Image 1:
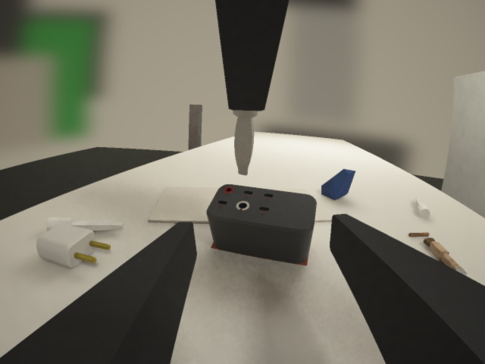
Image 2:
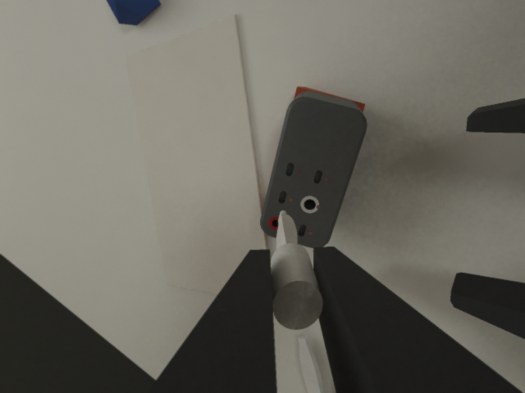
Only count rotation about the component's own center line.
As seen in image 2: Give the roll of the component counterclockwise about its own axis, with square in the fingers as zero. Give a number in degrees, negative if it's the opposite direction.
-15
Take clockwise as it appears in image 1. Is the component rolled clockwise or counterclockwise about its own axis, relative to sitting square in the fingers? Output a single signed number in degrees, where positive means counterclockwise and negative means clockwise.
-15
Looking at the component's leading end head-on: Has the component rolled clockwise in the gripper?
no
